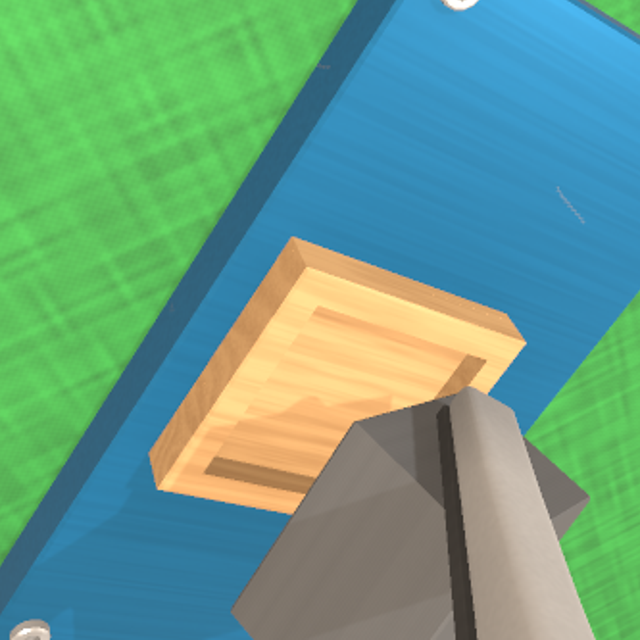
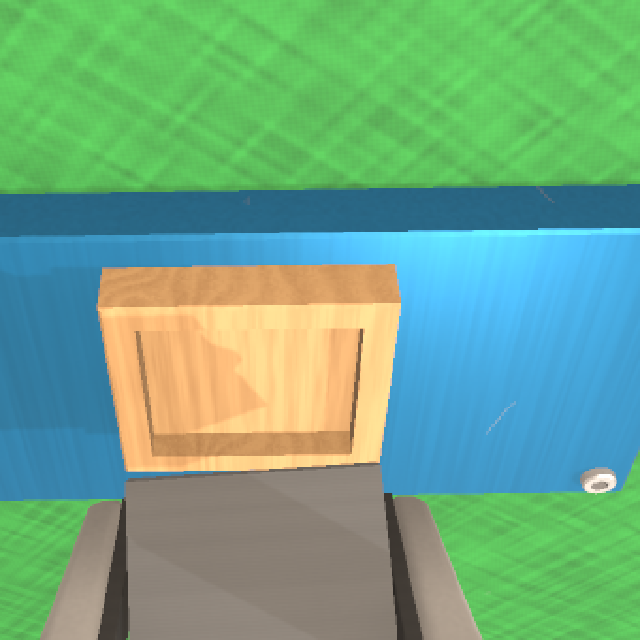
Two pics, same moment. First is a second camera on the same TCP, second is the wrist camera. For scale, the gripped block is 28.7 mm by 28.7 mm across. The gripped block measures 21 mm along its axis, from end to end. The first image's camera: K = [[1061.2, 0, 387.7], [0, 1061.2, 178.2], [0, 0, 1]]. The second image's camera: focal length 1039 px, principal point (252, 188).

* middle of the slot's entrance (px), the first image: (348, 415)
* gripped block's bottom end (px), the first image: (357, 491)
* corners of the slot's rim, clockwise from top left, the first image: (318, 305), (487, 360), (375, 508), (202, 473)
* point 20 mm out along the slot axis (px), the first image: (399, 528)
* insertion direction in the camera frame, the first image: [-0.34, -0.52, 0.79]
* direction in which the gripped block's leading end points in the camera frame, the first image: [-0.69, -0.57, 0.44]
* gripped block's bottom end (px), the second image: (252, 475)
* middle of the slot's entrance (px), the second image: (250, 397)
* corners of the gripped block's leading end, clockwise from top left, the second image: (125, 478), (380, 461), (354, 473), (147, 487)
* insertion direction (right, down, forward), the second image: [-0.01, -0.69, 0.72]
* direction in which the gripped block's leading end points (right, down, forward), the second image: [-0.06, -0.95, 0.31]
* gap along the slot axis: 15.1 mm
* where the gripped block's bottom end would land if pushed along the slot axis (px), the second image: (251, 376)
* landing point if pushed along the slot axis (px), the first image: (321, 407)
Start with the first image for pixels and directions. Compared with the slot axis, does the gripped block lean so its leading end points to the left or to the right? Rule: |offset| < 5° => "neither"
left
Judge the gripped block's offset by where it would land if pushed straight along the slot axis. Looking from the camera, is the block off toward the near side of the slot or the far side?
Near side
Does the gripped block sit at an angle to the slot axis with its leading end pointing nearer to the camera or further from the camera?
nearer
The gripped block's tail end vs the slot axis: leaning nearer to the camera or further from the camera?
further
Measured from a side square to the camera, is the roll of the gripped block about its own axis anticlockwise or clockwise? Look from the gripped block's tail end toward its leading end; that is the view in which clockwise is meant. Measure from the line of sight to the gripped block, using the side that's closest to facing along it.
anticlockwise
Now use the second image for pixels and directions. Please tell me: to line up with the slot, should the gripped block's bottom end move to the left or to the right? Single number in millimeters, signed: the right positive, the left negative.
-0.1
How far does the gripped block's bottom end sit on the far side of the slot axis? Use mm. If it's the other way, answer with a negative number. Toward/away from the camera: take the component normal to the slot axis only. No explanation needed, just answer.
-4.7
